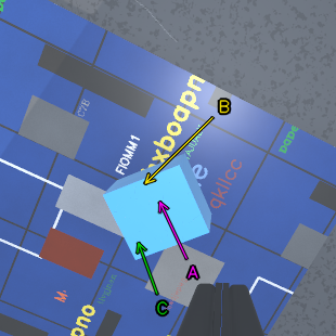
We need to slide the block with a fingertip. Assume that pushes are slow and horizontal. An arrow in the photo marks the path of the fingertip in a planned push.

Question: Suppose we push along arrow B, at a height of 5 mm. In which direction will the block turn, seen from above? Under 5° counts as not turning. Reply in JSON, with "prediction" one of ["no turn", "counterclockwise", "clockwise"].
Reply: {"prediction": "counterclockwise"}
